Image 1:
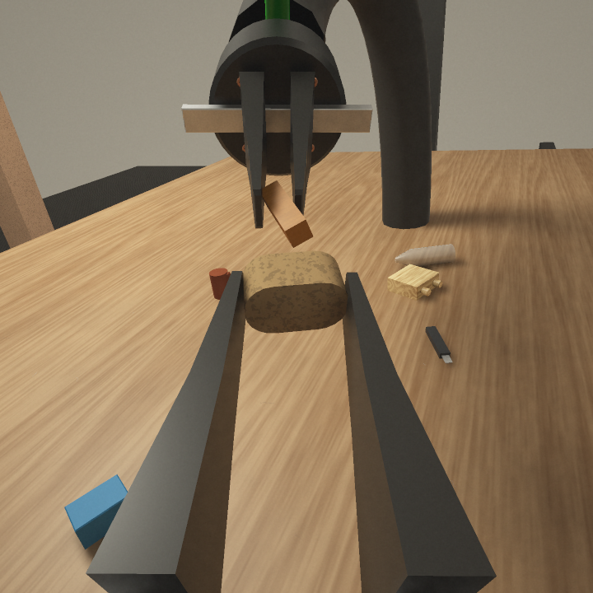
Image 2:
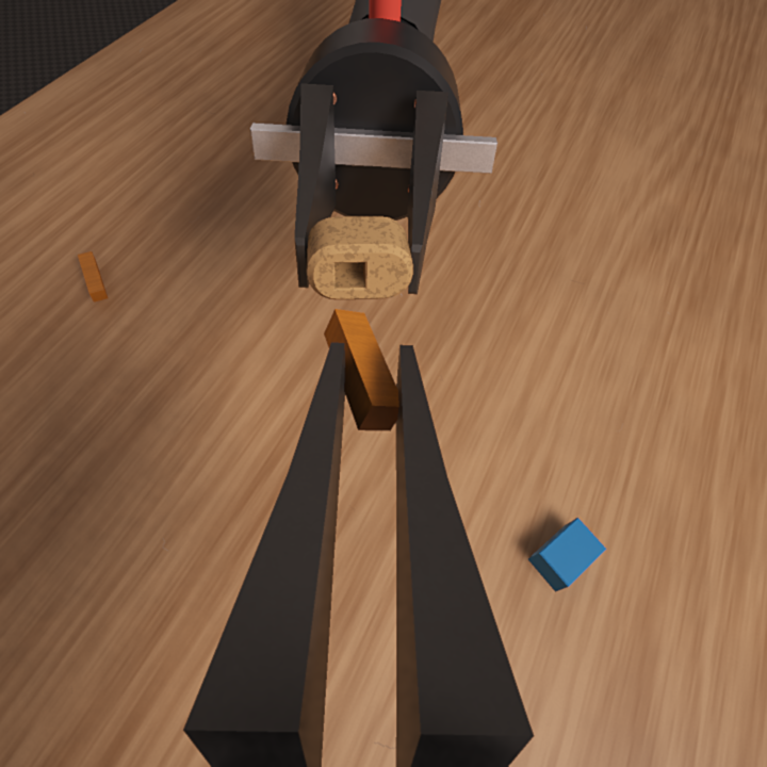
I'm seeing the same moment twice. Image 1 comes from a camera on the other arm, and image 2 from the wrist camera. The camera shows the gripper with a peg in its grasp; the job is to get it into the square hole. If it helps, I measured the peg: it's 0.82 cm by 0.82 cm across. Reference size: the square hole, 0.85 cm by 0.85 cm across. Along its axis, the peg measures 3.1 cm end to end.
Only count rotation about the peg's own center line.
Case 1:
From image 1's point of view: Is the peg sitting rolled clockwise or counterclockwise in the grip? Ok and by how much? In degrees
counterclockwise, 22 degrees
